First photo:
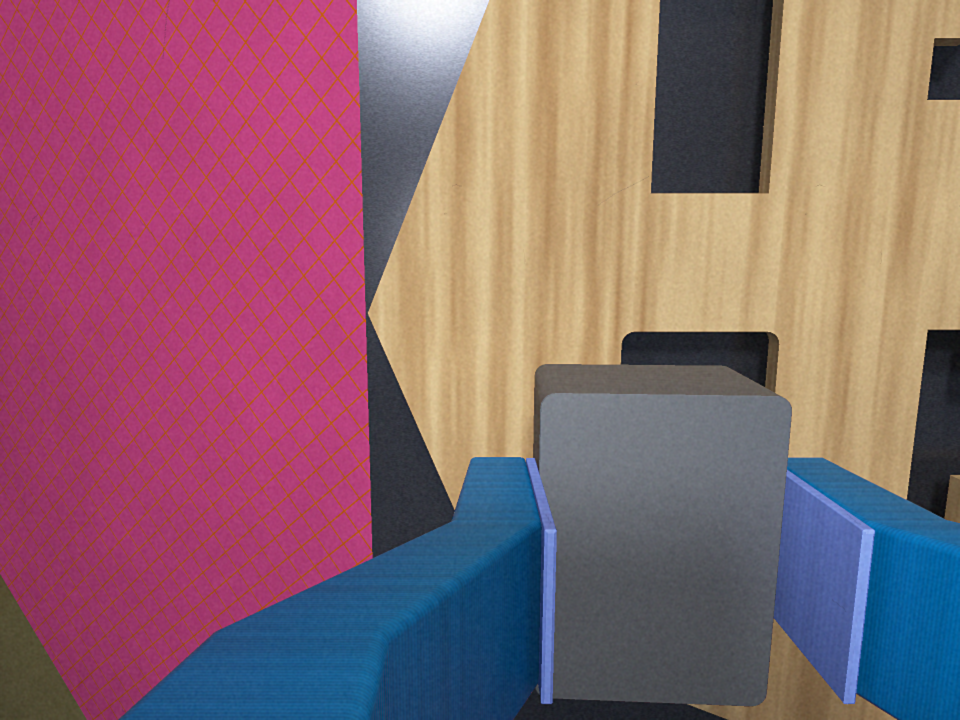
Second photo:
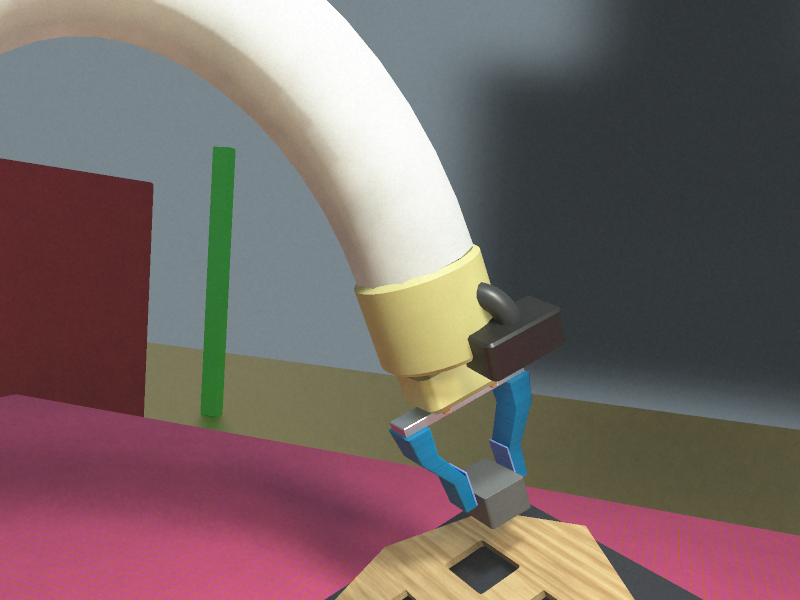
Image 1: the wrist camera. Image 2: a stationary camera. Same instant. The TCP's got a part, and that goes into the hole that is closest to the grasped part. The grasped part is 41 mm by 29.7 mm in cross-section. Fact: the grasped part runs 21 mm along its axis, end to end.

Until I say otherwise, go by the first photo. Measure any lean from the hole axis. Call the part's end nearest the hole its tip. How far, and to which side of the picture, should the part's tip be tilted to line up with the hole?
3.4° to the left
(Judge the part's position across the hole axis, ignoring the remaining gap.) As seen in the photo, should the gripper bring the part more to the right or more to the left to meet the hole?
It should bring it more to the right.
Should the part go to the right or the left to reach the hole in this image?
The right
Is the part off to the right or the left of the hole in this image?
The left
